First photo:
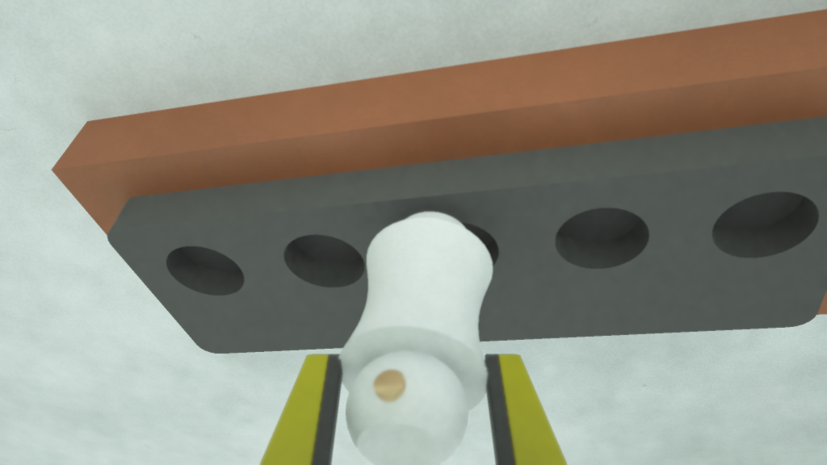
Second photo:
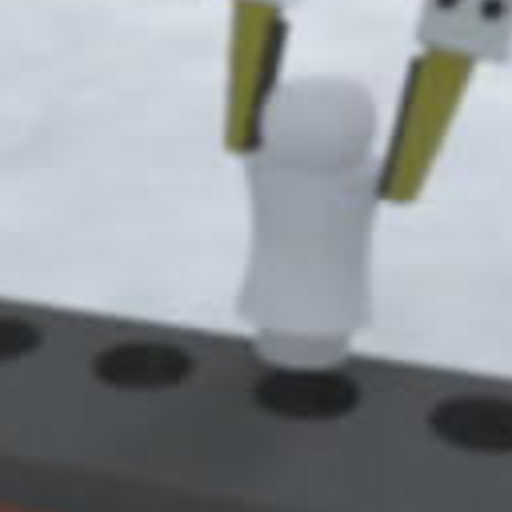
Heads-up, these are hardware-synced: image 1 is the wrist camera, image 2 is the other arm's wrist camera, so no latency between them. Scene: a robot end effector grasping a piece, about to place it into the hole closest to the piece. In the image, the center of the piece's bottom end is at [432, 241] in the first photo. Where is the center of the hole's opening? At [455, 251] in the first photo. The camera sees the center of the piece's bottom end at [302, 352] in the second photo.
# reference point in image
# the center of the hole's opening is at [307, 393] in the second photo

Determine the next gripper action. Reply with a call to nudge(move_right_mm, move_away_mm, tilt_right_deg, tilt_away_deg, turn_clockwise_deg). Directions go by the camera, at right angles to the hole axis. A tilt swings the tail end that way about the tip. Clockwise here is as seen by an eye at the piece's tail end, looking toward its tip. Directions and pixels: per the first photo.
nudge(5.5, 7.3, 2, 7, 0)
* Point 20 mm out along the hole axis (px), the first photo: [451, 320]
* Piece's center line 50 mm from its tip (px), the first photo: [403, 436]
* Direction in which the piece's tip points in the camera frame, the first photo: [0.12, -0.64, 0.76]
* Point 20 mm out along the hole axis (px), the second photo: [310, 299]
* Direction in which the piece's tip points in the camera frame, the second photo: [-0.02, 0.92, 0.39]
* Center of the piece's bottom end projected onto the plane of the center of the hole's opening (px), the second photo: [301, 370]
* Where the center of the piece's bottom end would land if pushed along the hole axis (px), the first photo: [434, 229]
